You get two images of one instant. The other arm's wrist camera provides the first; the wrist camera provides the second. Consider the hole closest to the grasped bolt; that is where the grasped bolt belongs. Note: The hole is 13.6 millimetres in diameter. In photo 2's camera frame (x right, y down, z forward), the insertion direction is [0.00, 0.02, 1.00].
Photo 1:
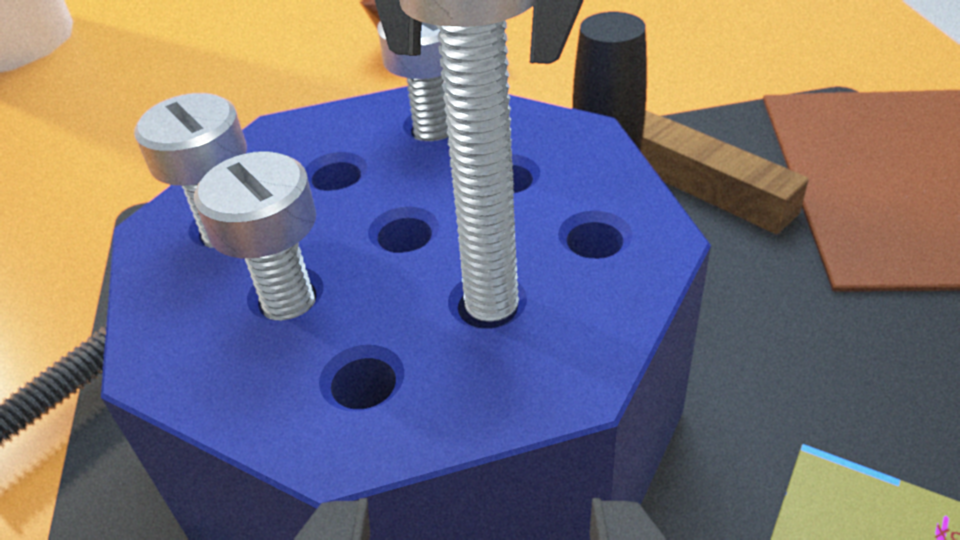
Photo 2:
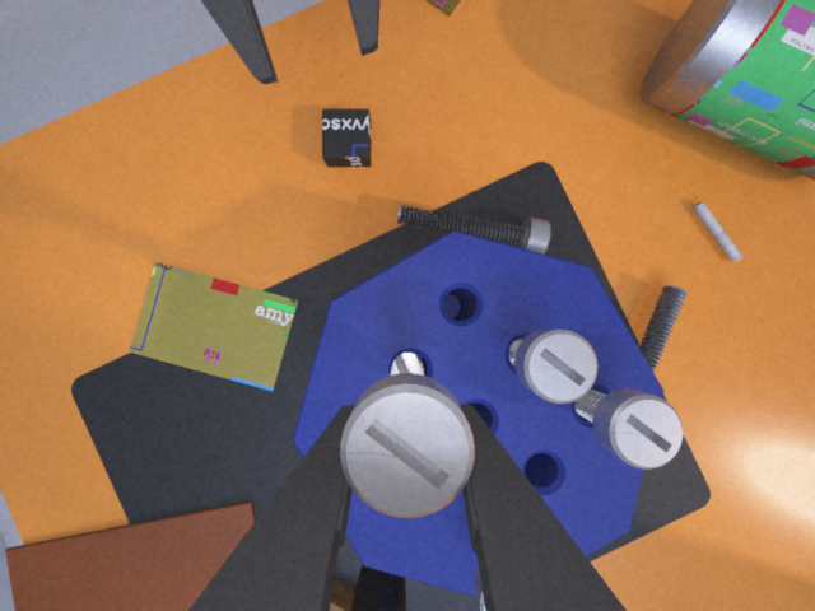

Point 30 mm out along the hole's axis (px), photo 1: (477, 192)
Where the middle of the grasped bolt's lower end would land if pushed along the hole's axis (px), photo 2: (407, 366)
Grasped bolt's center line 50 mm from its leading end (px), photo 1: (477, 103)

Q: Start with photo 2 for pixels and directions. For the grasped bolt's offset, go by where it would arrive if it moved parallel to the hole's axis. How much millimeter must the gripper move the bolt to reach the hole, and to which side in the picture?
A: 1.3 mm to the right
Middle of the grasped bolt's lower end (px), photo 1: (491, 303)

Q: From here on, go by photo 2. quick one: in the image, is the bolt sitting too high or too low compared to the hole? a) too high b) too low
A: a

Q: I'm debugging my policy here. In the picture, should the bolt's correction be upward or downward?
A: Downward
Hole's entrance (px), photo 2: (410, 370)
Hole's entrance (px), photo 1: (487, 299)
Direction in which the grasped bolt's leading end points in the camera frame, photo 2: [0.00, 0.00, 1.00]
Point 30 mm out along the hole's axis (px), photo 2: (411, 385)
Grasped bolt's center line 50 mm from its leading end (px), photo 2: (407, 402)

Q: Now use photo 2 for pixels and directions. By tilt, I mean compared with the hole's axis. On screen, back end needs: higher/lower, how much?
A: Higher, 2°
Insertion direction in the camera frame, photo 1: [0.07, 0.73, 0.68]
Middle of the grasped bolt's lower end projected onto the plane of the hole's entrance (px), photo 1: (491, 304)
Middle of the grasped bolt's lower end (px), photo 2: (407, 367)
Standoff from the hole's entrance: 0.3 mm
